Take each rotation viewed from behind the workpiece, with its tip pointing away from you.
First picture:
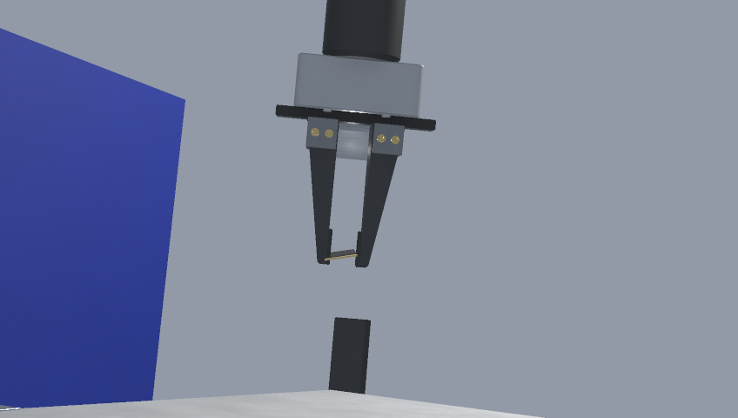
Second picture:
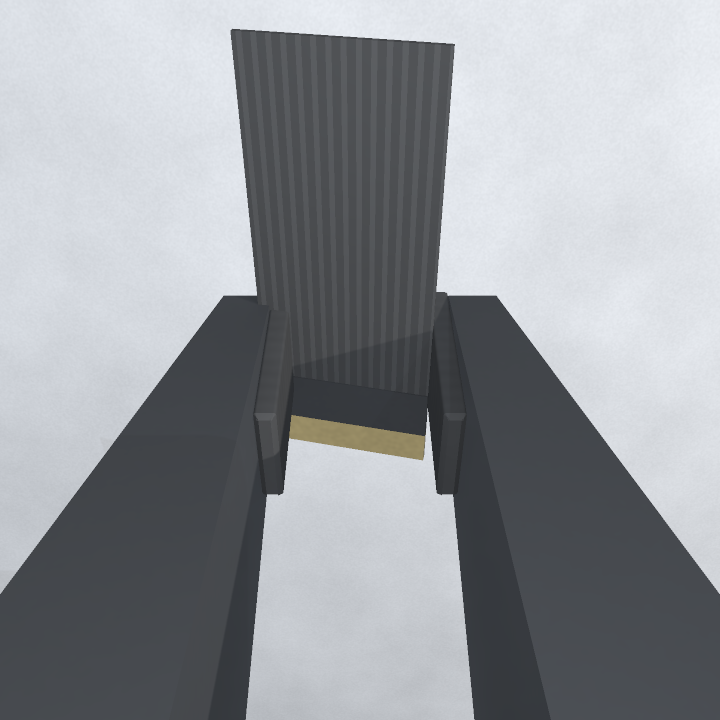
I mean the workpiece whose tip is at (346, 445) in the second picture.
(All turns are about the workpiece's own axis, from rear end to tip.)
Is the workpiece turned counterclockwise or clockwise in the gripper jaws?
clockwise
